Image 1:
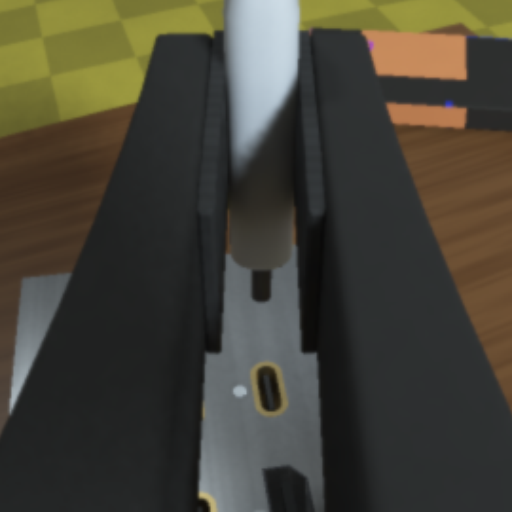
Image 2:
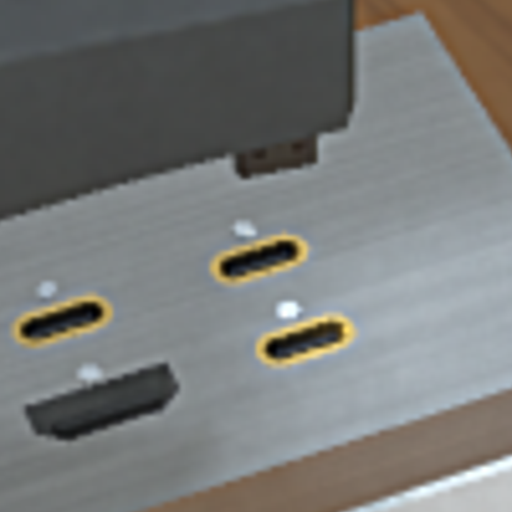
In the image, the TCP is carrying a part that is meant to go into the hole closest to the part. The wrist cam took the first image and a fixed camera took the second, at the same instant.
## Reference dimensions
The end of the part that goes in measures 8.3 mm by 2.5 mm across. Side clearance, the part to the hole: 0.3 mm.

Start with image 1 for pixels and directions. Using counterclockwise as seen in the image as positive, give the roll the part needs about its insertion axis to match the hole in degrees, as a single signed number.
8

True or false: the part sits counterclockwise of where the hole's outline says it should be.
False.

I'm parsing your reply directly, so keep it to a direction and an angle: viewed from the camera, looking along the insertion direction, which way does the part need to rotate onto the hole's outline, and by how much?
counterclockwise 8°

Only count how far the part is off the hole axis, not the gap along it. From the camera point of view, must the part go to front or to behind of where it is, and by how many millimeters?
To behind, 2.6 mm

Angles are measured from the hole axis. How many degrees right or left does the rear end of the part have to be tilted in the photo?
3° left.

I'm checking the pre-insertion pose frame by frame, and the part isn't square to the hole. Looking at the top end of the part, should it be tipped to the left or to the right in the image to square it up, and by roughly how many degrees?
To the left, about 3°
